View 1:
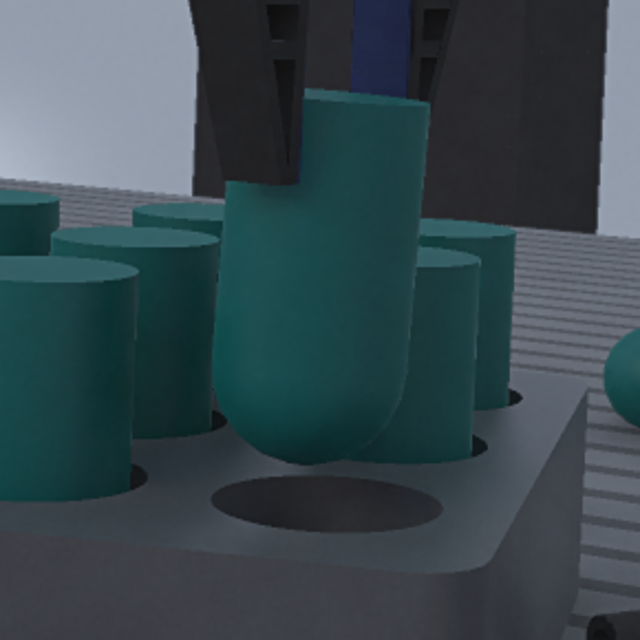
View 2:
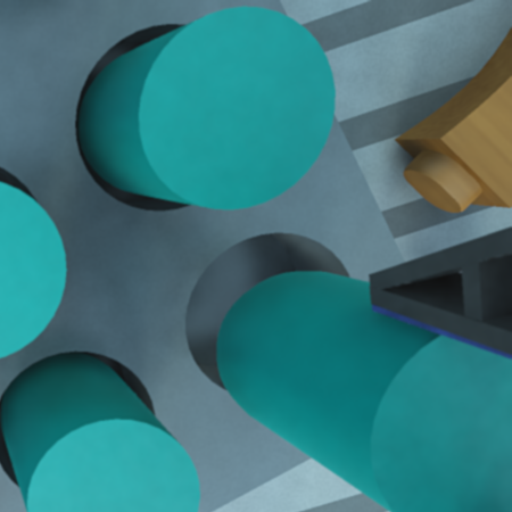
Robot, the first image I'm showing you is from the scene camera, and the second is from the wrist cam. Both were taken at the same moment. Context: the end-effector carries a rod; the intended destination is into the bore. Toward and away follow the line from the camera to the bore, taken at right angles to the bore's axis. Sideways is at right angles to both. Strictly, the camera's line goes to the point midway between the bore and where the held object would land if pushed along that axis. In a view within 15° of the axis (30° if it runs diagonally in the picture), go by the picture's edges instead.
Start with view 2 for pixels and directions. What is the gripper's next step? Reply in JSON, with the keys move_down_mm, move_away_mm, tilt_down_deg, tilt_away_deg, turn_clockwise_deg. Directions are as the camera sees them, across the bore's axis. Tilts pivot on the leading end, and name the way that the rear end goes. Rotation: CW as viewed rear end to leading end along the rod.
{"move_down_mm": -3.6, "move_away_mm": 2.4, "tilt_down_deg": 2, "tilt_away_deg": -1, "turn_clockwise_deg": 0}
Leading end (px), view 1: (300, 460)
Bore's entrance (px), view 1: (326, 502)
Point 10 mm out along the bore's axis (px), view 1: (329, 436)
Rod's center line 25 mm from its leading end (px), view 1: (315, 295)
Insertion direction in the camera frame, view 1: [-0.05, 1.00, 0.04]
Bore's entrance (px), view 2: (270, 317)
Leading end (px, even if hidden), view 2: (264, 335)
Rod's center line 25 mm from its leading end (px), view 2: (340, 368)
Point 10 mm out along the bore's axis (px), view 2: (295, 329)
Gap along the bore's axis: 5.9 mm
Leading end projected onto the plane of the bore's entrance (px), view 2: (250, 327)
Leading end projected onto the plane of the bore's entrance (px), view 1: (299, 499)
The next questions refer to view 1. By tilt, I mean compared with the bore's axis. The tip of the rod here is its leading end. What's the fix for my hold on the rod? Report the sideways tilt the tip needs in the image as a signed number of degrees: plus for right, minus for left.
2°
